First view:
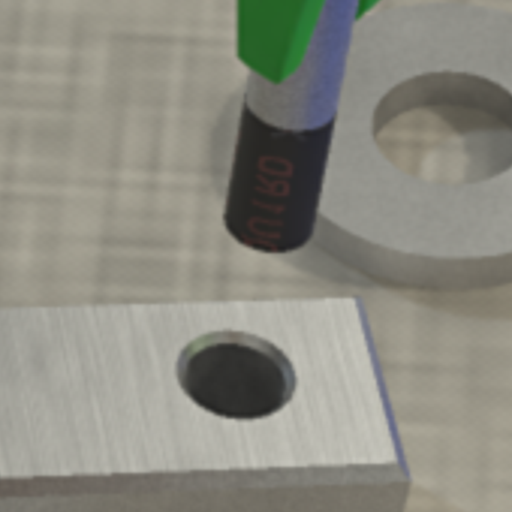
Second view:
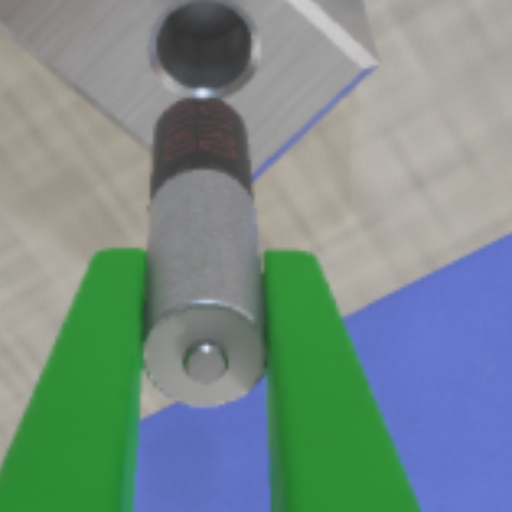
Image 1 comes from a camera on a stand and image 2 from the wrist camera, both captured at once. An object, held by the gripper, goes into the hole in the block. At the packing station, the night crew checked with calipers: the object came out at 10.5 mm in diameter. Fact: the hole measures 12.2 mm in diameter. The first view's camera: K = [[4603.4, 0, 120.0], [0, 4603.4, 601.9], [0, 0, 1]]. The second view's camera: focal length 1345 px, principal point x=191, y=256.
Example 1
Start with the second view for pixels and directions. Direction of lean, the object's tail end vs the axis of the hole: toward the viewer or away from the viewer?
toward
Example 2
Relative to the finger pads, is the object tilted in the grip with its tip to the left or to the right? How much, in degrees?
1° left
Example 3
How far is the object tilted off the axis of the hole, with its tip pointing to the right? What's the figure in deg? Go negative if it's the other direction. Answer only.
-1
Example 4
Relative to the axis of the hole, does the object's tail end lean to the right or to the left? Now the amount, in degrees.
1° right
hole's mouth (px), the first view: x=236, y=374
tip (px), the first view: x=268, y=223
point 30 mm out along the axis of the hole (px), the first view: x=275, y=195
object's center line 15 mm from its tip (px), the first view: x=286, y=126
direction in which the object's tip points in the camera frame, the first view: [-0.11, 0.67, 0.73]
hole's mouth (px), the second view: x=204, y=49
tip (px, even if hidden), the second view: x=200, y=138
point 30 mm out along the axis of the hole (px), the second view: x=202, y=155
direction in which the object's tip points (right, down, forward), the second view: [0.00, -0.48, 0.88]
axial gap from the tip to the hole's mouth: 25.7 mm
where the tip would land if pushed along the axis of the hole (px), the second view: x=201, y=49
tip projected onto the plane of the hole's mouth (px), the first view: x=235, y=376
